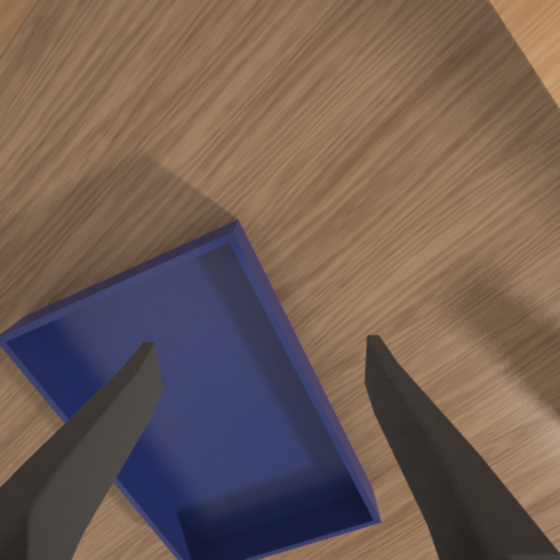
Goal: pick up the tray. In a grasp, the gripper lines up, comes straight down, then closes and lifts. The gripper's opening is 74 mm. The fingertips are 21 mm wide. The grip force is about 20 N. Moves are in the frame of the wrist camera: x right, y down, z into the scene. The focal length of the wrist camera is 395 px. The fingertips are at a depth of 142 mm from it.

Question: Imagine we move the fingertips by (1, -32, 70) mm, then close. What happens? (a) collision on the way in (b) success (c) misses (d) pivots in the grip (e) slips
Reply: b

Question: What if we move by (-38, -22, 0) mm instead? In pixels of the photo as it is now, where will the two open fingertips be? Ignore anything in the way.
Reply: (52, 306) and (258, 299)

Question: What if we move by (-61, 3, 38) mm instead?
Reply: (50, 354) and (212, 349)
